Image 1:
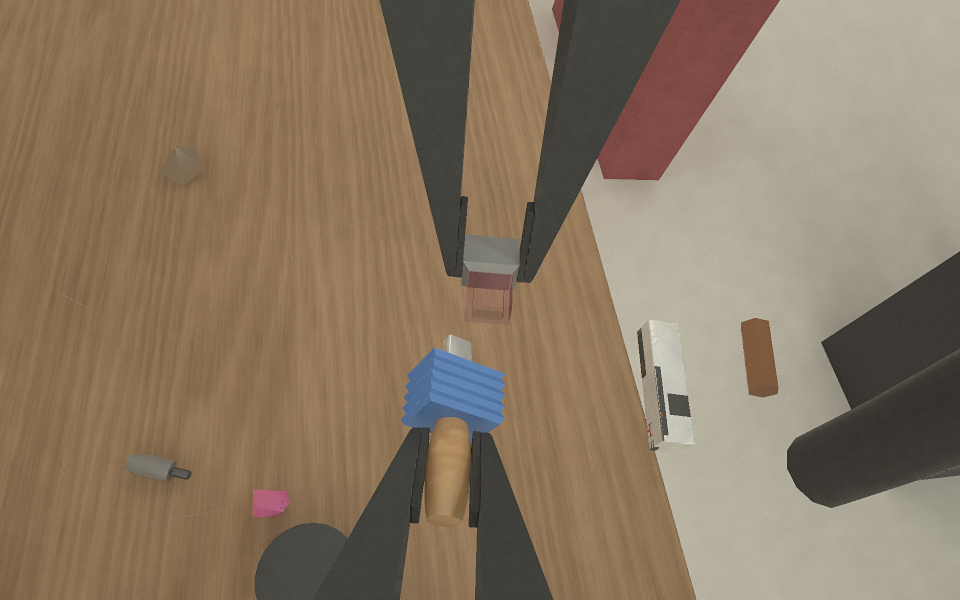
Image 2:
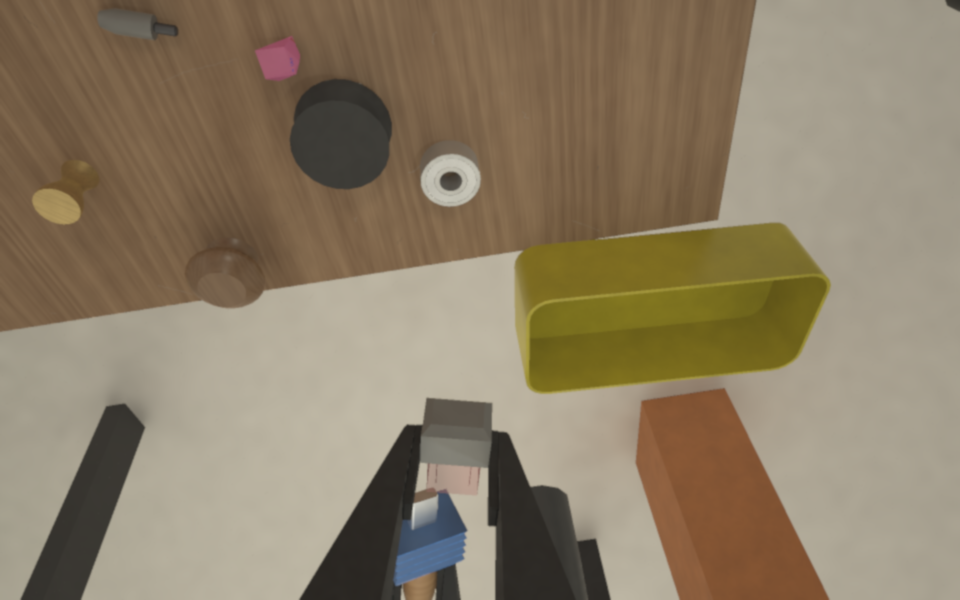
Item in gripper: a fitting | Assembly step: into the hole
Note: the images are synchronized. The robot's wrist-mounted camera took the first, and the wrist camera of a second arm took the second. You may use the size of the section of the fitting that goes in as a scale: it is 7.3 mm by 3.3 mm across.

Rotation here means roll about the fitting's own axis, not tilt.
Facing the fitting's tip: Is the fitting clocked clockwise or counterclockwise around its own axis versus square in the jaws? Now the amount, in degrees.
counterclockwise, 27°
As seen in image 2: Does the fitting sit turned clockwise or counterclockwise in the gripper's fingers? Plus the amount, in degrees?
counterclockwise, 27°
